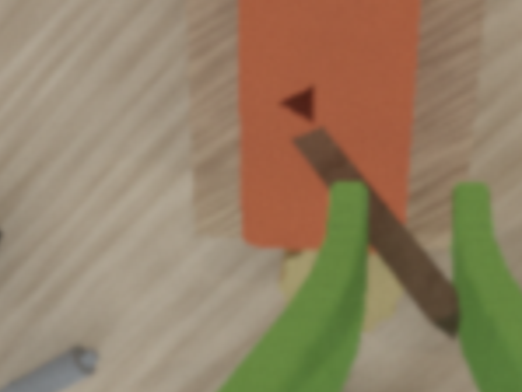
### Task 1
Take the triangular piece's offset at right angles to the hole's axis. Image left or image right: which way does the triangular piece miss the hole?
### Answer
Image right
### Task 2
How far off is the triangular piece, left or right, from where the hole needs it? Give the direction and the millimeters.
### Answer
3 mm right
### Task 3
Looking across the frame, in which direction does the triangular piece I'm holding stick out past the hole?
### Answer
To the right.
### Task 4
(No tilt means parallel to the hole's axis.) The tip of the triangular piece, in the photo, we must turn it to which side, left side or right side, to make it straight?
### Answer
right
